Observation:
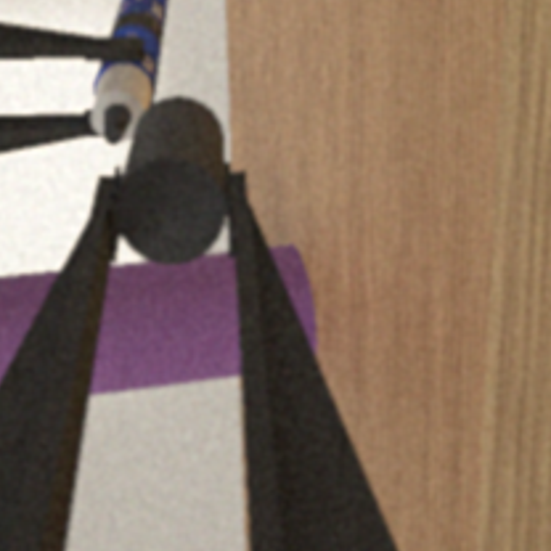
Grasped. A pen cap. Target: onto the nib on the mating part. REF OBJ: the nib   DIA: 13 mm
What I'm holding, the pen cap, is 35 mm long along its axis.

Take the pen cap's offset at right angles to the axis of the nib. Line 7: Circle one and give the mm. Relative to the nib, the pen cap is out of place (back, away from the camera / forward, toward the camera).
Forward, toward the camera, 6.0 mm
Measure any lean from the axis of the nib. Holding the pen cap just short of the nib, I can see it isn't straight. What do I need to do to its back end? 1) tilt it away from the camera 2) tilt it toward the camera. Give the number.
1
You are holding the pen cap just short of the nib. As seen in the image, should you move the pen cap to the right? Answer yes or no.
No
